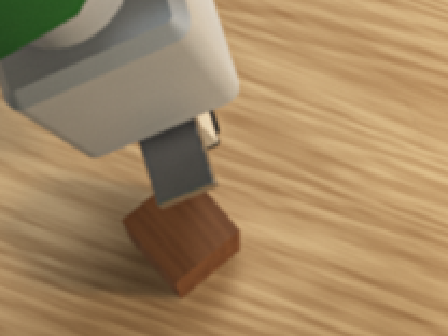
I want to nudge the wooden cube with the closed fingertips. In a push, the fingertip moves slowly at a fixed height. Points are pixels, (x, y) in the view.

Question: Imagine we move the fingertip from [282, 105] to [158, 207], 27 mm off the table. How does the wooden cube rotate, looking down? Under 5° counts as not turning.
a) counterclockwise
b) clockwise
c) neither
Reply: a

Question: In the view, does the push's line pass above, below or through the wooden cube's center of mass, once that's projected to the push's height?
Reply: Above it

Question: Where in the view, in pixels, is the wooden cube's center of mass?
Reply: [183, 236]

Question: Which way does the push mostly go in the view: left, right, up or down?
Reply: left
